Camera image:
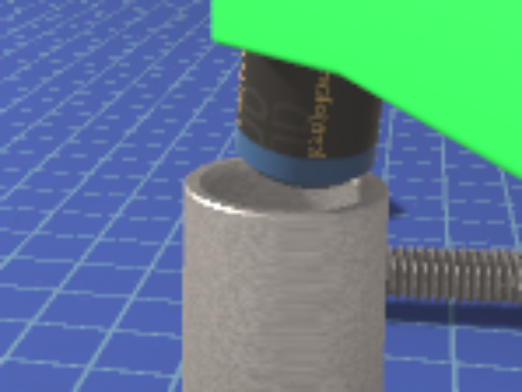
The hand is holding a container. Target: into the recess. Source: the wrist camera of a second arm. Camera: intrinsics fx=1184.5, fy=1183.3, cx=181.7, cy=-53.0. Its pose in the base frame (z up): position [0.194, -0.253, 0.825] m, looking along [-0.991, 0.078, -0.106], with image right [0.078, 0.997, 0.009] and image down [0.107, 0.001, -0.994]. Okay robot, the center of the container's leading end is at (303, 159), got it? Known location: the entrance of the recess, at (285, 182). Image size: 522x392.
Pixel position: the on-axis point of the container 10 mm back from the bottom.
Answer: (309, 102)

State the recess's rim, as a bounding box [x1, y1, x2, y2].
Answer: [207, 160, 364, 208]

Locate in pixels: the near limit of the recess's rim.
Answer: (284, 208)

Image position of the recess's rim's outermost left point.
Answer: (207, 179)

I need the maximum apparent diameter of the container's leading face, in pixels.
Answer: 115

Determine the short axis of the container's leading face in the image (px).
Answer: 55

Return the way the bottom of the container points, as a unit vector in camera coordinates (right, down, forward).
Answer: [-0.06, 0.95, 0.32]

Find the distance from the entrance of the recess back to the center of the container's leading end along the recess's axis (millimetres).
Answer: 4.9

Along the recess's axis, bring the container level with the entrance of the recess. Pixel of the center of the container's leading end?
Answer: (303, 189)

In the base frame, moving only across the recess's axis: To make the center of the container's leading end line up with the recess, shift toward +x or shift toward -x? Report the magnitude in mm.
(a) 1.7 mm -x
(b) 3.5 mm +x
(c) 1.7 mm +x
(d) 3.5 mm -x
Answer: d

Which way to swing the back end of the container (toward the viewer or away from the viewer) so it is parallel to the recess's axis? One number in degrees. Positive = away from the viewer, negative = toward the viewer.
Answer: 12.3

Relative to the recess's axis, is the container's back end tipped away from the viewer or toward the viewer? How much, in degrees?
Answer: 12.3° toward

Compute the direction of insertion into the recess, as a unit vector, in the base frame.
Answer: [0.00, 0.00, -1.00]

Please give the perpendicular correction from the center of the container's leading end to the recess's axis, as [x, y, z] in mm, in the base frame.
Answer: [-3.5, -2.3, 0.0]

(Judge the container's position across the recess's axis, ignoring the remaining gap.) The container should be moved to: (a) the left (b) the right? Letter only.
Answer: a

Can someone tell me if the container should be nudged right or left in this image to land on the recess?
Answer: It should be nudged left.

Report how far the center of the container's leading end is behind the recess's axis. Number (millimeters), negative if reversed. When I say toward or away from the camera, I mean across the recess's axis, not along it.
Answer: -3.0

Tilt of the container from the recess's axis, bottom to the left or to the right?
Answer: left

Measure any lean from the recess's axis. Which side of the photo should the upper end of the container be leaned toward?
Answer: The left.

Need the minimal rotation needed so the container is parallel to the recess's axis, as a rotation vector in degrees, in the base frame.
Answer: [2, -13, 0]
